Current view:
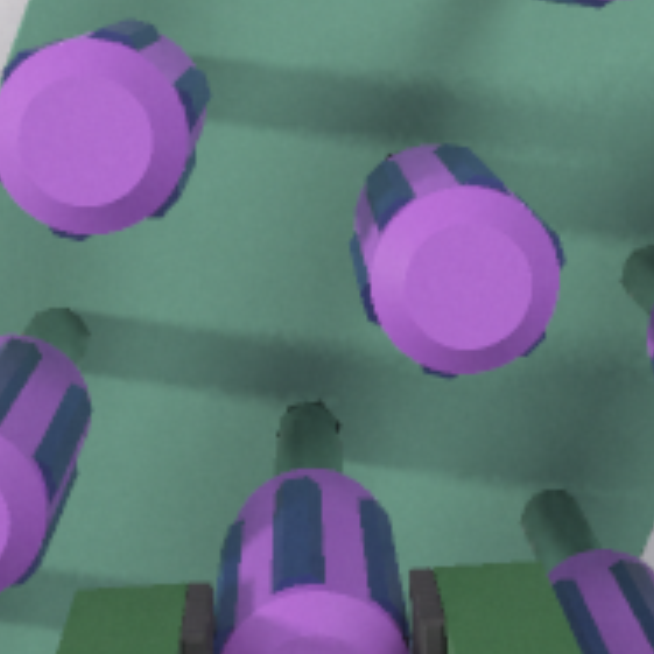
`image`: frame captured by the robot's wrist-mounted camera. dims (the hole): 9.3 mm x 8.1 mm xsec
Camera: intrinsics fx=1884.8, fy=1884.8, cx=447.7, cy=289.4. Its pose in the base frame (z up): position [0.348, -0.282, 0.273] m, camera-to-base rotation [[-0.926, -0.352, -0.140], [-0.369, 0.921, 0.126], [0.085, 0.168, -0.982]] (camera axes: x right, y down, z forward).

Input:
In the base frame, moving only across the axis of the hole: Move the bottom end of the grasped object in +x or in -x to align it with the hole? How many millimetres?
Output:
0 mm
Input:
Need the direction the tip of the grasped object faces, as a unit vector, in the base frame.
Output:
[0.00, 0.00, -1.00]
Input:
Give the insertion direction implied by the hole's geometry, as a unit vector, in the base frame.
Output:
[0.00, 0.00, -1.00]
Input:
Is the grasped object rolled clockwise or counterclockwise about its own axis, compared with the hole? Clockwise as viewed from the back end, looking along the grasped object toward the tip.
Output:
counterclockwise
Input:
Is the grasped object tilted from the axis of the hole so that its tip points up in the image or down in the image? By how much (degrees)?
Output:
0°
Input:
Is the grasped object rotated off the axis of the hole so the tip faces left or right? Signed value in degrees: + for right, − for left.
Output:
0
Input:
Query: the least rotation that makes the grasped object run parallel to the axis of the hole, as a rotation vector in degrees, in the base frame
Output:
[0, 0, 0]
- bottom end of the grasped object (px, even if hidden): [307, 430]
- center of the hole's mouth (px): [309, 430]
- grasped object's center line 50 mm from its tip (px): [311, 536]
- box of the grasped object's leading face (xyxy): [283, 405, 331, 455]
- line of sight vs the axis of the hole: 14°
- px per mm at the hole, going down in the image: 6.9
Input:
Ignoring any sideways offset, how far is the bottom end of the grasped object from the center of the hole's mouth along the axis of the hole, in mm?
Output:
Can't tell exactly from nearly end-on: probably 0 to 19 mm. A side view would help.
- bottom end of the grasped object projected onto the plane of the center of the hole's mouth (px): [307, 426]
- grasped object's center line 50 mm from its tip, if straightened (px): [313, 536]
